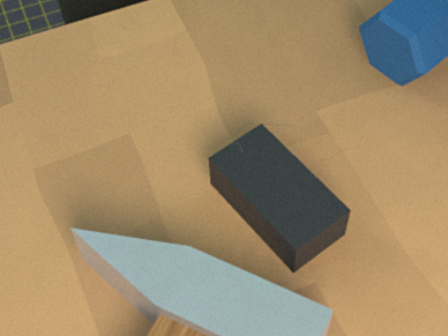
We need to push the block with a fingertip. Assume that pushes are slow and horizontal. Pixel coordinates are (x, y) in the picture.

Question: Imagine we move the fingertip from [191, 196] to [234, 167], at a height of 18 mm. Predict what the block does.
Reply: It slides, and turns clockwise by about 15° (seen from above).
